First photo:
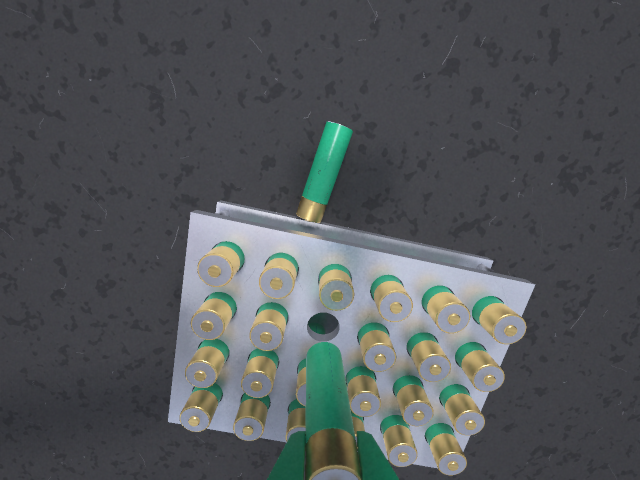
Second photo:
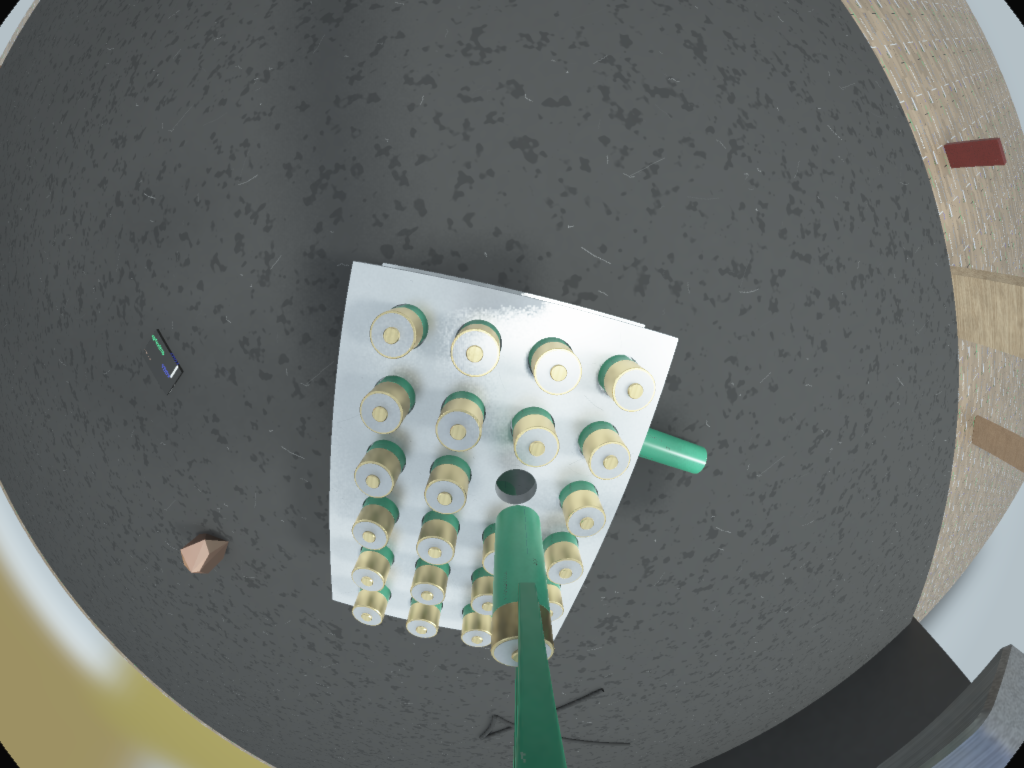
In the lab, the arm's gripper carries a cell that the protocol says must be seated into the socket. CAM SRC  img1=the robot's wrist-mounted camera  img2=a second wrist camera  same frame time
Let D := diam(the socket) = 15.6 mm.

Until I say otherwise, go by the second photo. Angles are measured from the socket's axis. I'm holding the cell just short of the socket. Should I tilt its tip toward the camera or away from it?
Away from the camera.

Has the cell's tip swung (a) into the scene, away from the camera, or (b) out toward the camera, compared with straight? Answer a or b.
b
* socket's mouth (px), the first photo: [323, 327]
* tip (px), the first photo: [323, 356]
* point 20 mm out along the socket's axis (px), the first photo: [323, 353]
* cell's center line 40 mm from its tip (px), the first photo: [331, 450]
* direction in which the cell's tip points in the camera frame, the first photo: [-0.04, -0.27, 0.96]
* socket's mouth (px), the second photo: [516, 487]
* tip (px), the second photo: [517, 521]
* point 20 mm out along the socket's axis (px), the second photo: [518, 518]
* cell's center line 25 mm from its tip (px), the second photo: [519, 577]
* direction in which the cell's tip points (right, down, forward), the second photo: [-0.01, -0.32, 0.95]
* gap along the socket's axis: 21.9 mm
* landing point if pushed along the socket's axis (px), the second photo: [515, 487]
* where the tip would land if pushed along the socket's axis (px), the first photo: [323, 327]
